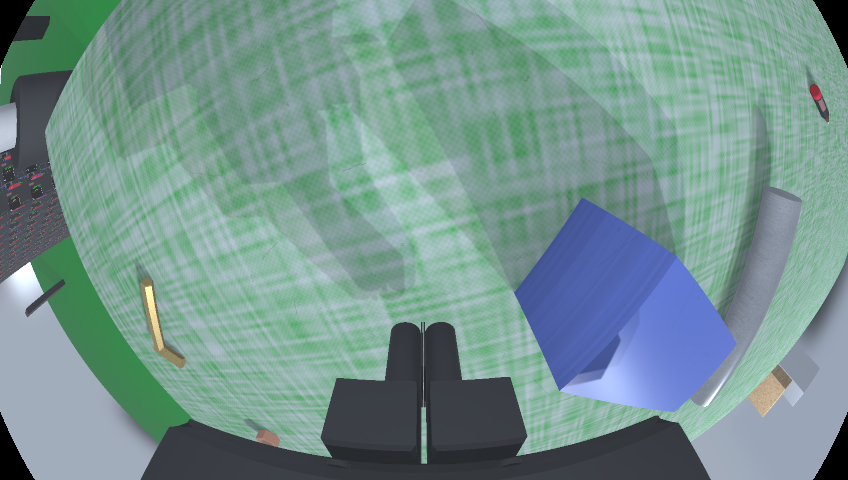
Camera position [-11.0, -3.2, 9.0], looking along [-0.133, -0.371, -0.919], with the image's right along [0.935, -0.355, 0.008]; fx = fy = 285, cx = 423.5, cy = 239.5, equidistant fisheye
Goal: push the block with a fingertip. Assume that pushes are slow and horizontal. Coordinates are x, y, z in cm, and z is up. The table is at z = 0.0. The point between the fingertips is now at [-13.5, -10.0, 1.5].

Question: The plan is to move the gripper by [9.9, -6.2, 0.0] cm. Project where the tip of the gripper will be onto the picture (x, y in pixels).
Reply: [645, 353]

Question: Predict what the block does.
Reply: It slides, and turns counterclockwise by about 25° (seen from above).

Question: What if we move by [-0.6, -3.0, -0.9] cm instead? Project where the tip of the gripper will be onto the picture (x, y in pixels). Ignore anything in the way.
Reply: [433, 377]

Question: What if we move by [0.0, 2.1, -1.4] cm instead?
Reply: [402, 279]

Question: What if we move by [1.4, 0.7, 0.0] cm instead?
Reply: [453, 321]

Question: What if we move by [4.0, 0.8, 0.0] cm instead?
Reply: [527, 294]
